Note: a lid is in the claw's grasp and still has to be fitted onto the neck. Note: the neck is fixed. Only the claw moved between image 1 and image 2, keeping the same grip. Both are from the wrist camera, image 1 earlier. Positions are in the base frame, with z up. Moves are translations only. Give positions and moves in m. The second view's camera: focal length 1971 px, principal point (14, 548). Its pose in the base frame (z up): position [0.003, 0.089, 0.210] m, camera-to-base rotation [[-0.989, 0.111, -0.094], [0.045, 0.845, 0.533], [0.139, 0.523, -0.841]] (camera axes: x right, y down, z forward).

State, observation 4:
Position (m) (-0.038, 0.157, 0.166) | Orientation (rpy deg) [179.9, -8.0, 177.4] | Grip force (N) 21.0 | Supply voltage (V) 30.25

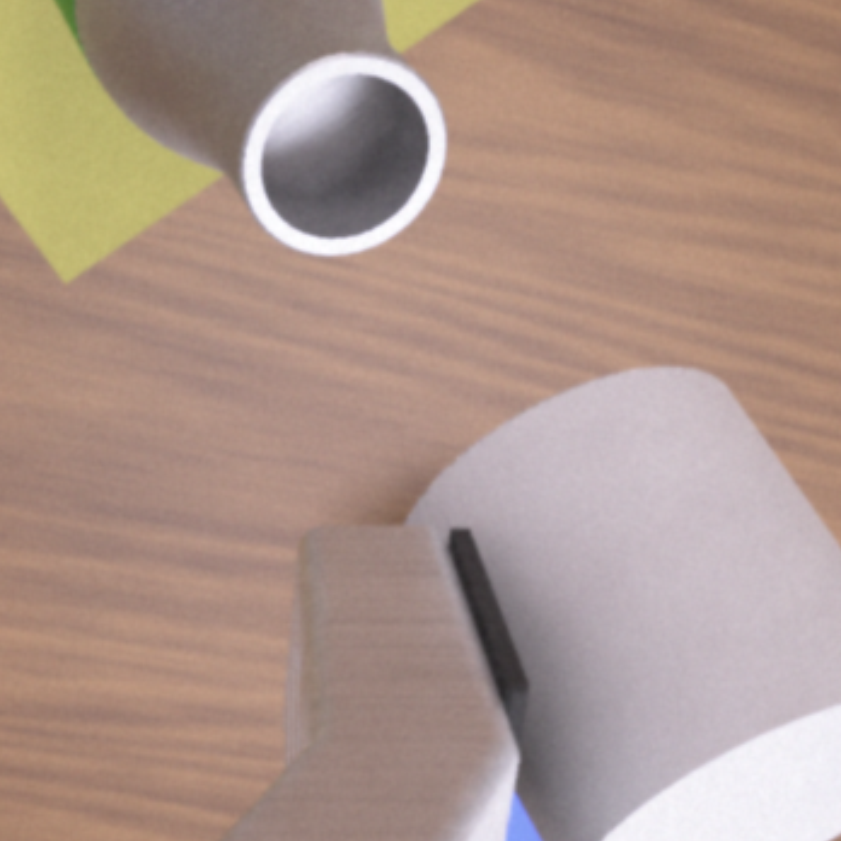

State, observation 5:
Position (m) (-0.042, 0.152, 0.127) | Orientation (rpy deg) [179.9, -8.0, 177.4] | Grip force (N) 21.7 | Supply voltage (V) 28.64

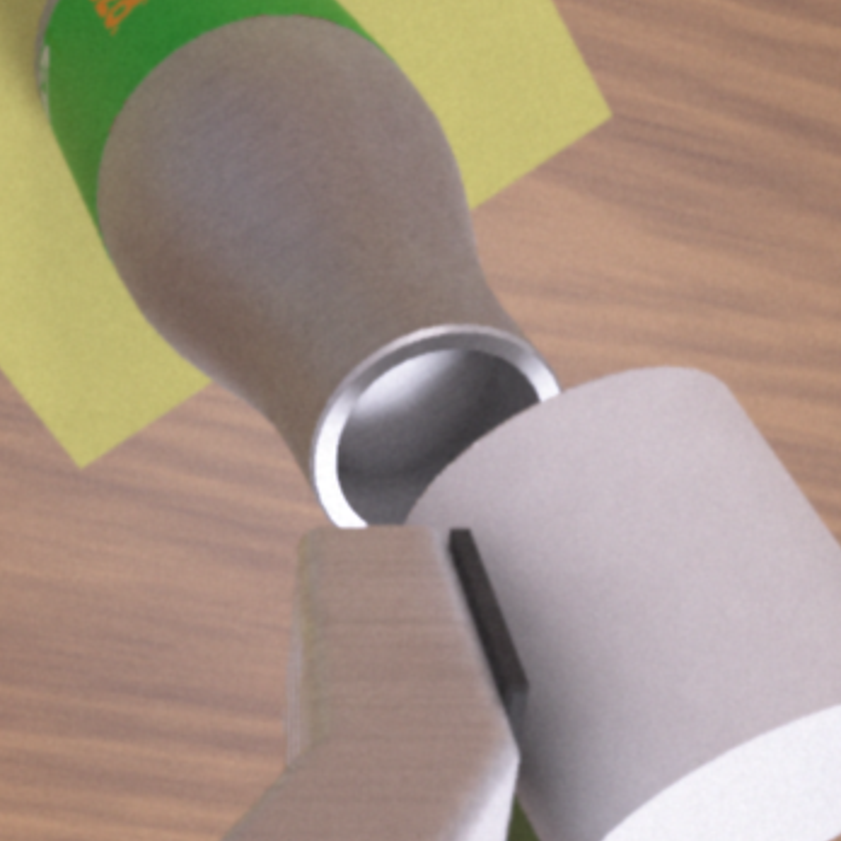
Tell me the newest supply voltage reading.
28.64 V
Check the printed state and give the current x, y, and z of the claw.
(-0.042, 0.152, 0.127)
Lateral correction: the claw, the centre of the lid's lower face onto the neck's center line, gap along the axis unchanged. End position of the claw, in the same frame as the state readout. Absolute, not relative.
(-0.039, 0.156, 0.127)
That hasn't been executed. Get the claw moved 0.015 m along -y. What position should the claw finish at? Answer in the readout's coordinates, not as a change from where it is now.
(-0.042, 0.137, 0.127)
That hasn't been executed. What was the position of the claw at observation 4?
(-0.038, 0.157, 0.166)
